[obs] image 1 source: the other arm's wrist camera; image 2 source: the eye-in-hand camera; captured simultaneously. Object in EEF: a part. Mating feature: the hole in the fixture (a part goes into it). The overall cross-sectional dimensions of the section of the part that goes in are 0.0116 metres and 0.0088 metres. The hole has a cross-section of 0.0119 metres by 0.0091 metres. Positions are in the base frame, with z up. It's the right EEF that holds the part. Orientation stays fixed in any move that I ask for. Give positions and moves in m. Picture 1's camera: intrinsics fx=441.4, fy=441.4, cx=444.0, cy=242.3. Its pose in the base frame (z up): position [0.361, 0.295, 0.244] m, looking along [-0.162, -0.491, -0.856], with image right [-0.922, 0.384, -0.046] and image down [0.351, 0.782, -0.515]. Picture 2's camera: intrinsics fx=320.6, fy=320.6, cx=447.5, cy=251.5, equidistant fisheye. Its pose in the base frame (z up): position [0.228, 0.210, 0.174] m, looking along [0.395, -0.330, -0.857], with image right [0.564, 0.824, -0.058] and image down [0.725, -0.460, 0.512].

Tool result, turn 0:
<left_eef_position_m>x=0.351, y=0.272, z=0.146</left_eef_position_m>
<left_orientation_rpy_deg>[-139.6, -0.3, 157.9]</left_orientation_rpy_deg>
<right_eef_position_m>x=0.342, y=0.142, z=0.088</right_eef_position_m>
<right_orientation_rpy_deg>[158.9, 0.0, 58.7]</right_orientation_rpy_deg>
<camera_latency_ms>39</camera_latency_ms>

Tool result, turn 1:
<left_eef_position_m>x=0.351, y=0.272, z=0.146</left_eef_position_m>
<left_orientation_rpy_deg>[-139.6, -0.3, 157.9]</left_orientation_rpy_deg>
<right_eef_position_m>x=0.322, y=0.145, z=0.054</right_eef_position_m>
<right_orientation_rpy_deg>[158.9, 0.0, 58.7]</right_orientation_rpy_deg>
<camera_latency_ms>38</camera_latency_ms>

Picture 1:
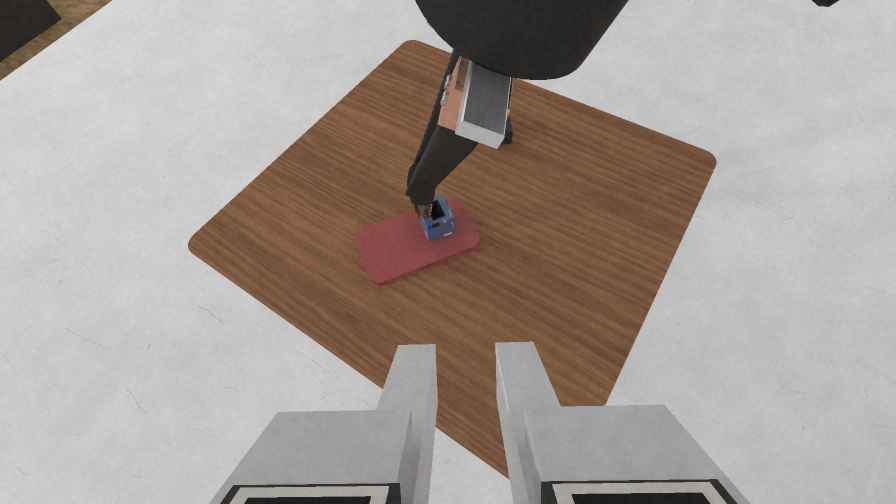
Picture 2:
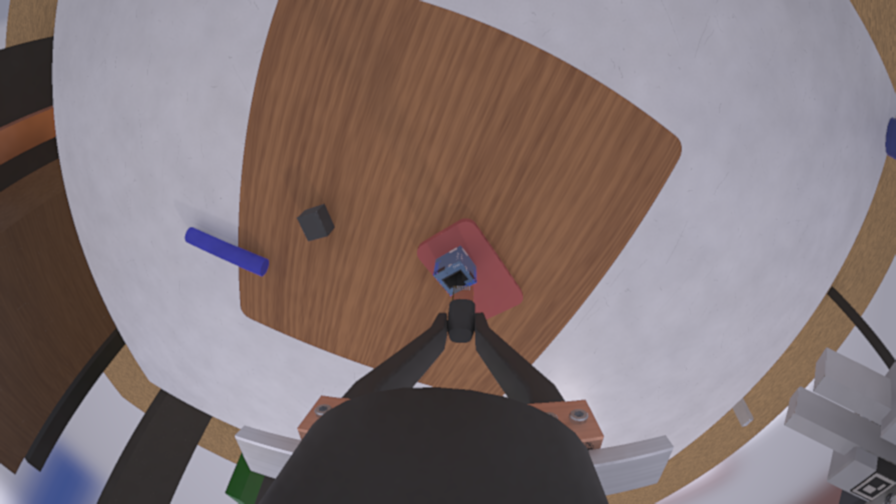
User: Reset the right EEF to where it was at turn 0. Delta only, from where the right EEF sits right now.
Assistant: x=0.020, y=-0.003, z=0.034
